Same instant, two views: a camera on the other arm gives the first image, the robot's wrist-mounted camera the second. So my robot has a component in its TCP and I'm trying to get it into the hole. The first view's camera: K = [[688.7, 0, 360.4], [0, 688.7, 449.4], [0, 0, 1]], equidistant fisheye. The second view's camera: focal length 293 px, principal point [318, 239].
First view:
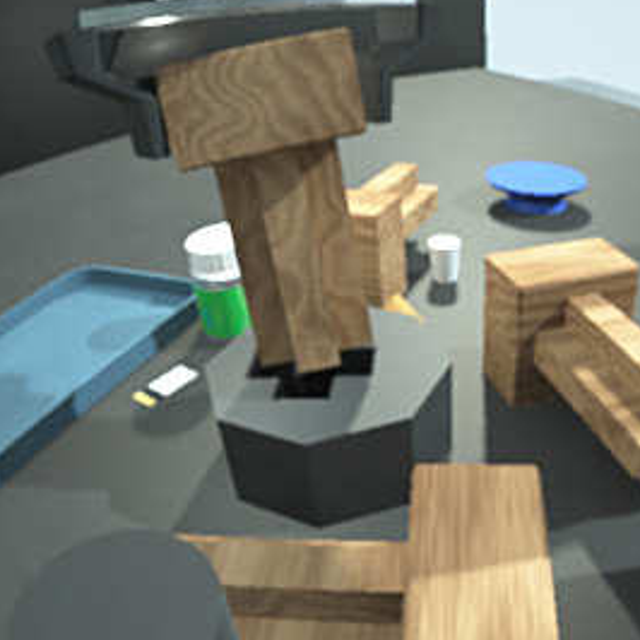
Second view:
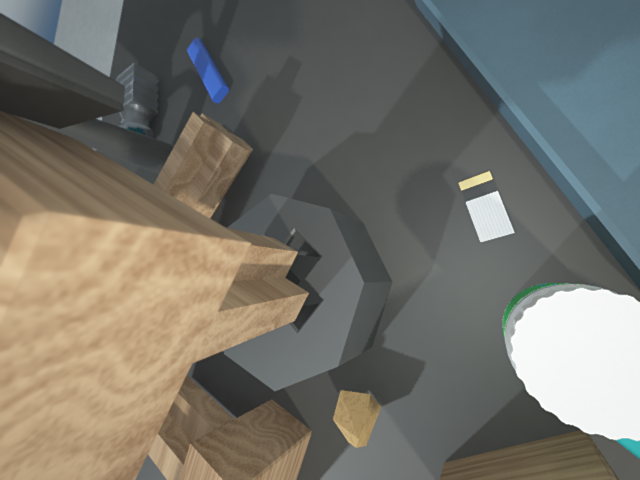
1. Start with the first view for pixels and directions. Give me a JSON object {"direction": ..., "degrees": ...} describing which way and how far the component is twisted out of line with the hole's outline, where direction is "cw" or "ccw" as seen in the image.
{"direction": "ccw", "degrees": 12.8}
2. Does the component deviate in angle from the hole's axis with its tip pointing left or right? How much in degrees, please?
right, 4.1°
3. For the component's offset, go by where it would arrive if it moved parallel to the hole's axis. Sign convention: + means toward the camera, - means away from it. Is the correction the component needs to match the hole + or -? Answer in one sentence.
The correction is -.
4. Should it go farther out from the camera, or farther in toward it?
Farther out from the camera, 2 mm.
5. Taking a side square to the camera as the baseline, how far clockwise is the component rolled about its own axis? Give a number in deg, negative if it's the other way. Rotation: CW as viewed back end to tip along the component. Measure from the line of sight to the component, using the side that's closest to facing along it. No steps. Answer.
1.5
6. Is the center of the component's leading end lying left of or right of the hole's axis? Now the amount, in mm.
right, 3 mm
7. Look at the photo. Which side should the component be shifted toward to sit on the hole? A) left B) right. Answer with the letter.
A
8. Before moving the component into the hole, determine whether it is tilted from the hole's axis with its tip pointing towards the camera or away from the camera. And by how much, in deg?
towards, 11.1°
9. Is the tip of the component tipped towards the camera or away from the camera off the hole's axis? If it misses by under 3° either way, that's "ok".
towards
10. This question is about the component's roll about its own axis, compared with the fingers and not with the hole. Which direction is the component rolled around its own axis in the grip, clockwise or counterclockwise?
clockwise
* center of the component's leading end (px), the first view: [317, 347]
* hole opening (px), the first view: [311, 361]
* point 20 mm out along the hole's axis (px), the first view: [304, 314]
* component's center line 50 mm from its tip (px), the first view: [288, 212]
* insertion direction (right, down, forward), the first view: [0.08, 0.76, 0.65]
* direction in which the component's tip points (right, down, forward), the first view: [0.17, 0.85, 0.49]
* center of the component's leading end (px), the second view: [266, 283]
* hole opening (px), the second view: [279, 280]
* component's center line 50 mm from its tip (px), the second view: [182, 291]
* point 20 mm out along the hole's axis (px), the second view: [249, 280]
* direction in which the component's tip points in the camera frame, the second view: [0.33, 0.10, 0.94]
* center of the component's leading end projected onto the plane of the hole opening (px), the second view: [275, 283]
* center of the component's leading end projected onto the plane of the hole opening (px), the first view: [319, 362]
